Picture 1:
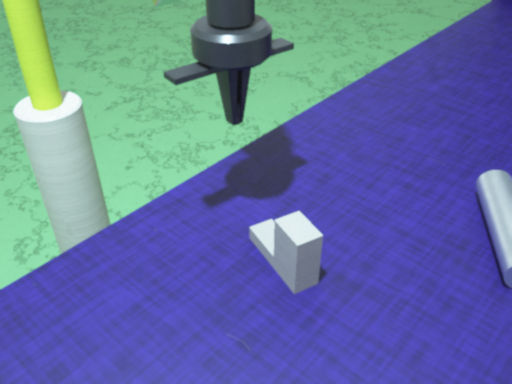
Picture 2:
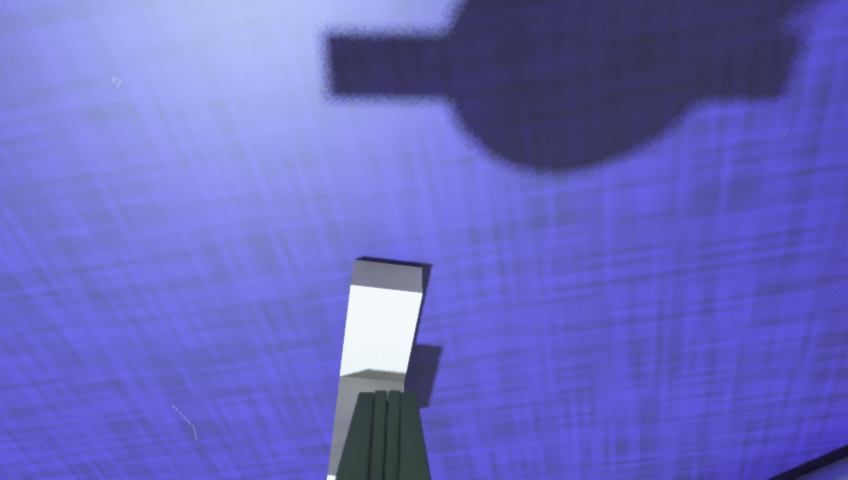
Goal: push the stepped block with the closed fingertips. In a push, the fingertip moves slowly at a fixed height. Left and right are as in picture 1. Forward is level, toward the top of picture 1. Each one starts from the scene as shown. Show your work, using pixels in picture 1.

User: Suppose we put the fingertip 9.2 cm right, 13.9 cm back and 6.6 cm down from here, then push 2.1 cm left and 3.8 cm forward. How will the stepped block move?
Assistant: Center of mass: (290, 249)
Path: (344, 277) to (314, 245)
Looking along the push, its line passes 1.1 cm right of the center of mass.
Pushing on the right turns it counterclockwise.
Answer: It slides, and turns counterclockwise by about 10° (seen from above).

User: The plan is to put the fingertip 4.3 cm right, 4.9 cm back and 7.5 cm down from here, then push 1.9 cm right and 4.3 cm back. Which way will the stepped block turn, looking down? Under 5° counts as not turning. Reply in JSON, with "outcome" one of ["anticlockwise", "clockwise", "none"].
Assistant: Center of mass: (290, 249)
Path: (279, 214) to (302, 245)
Looking along the push, its line passes 0.9 cm left of the center of mass.
Pushing on the left turns it clockwise.
Answer: {"outcome": "clockwise"}

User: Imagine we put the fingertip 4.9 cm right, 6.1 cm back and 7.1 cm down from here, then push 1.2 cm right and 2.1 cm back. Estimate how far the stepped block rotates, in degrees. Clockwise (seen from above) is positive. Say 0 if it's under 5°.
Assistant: Center of mass: (290, 249)
Path: (286, 220) to (301, 234)
Looking along the push, its line passes 1.3 cm left of the center of mass.
Pushing on the left turns it clockwise.
Answer: 10

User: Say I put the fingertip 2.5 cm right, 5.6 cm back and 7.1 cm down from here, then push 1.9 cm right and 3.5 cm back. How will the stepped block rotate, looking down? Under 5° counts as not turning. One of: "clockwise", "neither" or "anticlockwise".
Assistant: Center of mass: (290, 249)
Path: (261, 216) to (283, 242)
Looking along the push, its line passes 0.7 cm right of the center of mass.
Pushing on the right turns it counterclockwise.
Answer: anticlockwise
